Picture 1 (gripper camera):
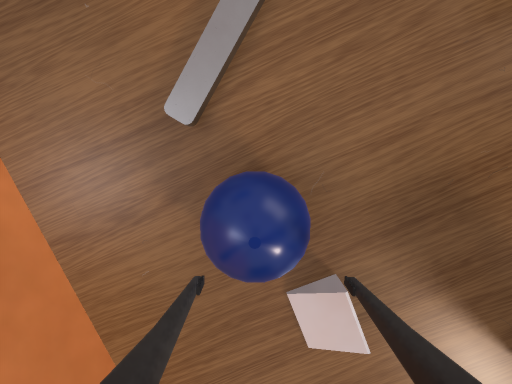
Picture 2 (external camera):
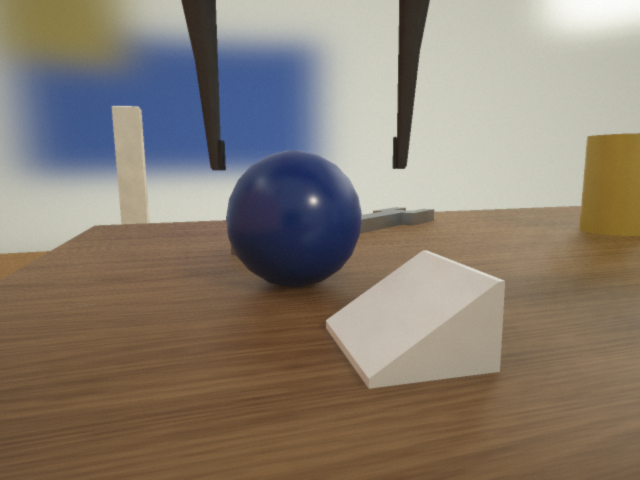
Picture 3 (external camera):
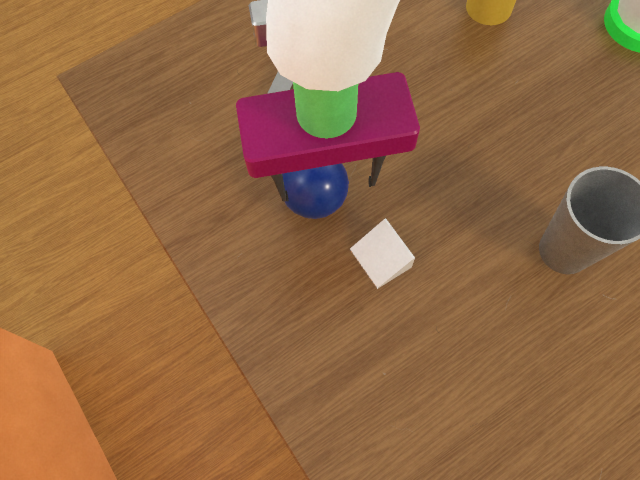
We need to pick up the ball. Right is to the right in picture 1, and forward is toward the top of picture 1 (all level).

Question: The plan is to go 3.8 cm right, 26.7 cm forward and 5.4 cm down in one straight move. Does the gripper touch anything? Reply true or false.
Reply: true
